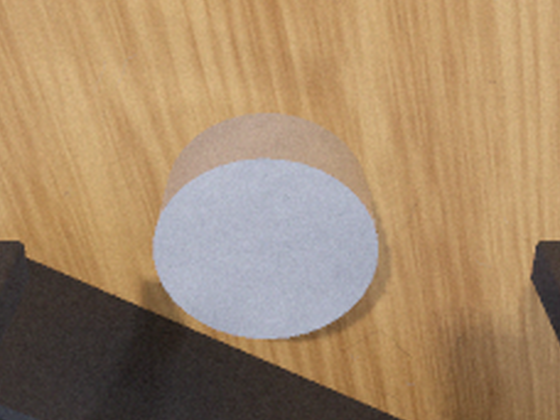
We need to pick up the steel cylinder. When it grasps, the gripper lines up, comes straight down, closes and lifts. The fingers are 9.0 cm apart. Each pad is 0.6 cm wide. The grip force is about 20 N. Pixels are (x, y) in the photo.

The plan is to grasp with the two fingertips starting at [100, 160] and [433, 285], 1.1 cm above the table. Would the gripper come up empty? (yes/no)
no
